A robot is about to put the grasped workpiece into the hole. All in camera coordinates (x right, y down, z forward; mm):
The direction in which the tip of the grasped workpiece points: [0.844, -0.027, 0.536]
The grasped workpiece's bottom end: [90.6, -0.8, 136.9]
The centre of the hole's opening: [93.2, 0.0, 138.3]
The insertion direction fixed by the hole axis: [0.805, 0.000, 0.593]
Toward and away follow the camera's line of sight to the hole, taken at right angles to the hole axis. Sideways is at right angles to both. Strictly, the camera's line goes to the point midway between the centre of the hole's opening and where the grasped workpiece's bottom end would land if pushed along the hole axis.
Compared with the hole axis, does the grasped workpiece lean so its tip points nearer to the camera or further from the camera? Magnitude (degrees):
4 degrees nearer
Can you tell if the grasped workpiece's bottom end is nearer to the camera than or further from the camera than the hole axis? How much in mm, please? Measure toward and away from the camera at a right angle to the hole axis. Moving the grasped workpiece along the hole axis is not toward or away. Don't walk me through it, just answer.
0 mm
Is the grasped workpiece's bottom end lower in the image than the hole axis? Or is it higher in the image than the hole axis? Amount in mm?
1 mm higher
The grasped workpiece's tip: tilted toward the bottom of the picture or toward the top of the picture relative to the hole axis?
up
